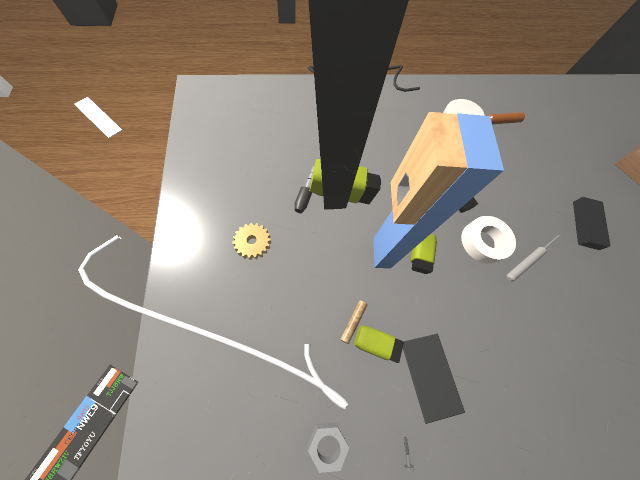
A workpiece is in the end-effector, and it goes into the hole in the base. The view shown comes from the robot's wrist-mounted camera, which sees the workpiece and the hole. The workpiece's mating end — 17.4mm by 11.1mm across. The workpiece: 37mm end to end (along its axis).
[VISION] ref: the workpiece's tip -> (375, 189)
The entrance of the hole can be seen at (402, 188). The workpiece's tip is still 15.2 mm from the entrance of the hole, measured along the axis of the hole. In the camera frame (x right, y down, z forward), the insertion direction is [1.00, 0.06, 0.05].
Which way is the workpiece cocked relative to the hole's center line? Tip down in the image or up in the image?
Down
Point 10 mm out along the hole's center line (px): (385, 187)
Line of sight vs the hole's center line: 71 degrees
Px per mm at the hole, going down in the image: 1.8
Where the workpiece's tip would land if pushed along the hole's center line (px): (401, 190)
